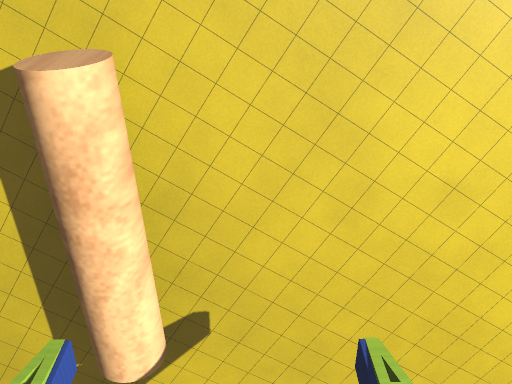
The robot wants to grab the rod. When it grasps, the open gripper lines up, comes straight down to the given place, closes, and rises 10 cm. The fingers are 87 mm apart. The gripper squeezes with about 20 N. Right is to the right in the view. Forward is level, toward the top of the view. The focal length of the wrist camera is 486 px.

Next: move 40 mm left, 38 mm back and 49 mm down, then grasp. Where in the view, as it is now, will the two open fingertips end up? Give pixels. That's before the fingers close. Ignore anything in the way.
(33, 333) and (234, 332)

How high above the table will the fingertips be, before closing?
5 mm

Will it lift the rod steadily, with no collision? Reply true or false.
true

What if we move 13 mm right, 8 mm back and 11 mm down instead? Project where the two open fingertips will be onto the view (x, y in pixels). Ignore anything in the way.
(129, 347) and (387, 345)

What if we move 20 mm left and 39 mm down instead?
(53, 275) and (283, 274)

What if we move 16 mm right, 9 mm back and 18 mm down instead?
(141, 332) and (389, 331)
